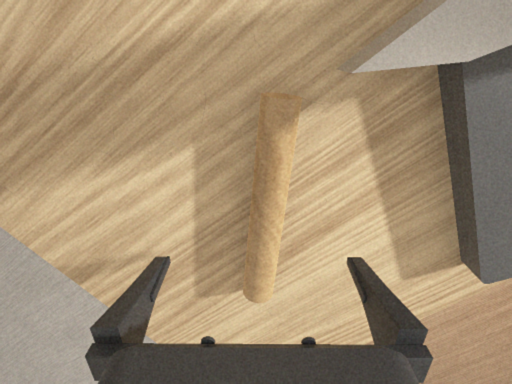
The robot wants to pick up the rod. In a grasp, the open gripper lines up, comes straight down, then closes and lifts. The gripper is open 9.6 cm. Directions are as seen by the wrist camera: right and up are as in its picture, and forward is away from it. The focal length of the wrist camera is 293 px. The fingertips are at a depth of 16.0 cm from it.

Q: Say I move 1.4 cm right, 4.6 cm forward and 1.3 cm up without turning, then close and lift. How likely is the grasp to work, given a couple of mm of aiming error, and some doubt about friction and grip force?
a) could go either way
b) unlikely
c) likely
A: c

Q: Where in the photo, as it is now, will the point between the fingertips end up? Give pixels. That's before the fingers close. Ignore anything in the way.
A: (278, 225)
